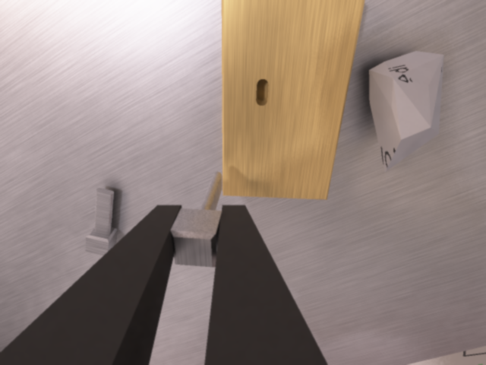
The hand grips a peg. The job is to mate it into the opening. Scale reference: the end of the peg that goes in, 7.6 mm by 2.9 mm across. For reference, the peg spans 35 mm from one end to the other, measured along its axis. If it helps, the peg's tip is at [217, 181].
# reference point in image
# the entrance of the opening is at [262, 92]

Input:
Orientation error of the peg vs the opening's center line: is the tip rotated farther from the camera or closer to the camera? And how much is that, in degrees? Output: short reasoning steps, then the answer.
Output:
If it were straight, the peg would be seen about 29° from end-on
It's seen about 30° from end-on
Its tail end leans 30 - 29 = 1° farther from the camera, so its tip points closer to the camera
Answer: 1° closer
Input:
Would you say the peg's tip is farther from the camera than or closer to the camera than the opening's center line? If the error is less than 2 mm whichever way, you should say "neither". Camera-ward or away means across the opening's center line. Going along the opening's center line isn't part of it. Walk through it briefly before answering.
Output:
Tip at [217, 181], opening at [262, 92]
Gap along the axis ≈ 11.9 mm
Pushed straight in, it lands at [221, 166]
Its miss has a component of 78.4 px farther from the camera
Scale that way ≈ 2.71 px/mm
Offset = 78.4 / 2.71 = 28.9 mm
Answer: Farther
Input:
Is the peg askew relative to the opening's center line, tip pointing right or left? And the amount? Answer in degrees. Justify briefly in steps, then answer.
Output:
Tip at [217, 181]
30 mm back along its center line: [198, 238]
If it were straight, that would be at [205, 237]
The difference has a component of 6.8 px left
At about 3.98 px/mm, that's 6.8 / 3.98 = 1.7 mm
Its tail end leans asin(1.7 / 30) = 3° that way, so its tip points right
Answer: 3° right
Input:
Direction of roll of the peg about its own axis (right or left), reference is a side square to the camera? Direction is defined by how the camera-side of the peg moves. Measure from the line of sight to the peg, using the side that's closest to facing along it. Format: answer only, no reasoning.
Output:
Left
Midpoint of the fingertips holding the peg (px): [202, 210]
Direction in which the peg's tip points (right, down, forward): [0.09, -0.48, 0.87]
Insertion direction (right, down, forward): [0.03, -0.47, 0.88]
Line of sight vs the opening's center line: 11°
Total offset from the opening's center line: 31.0 mm
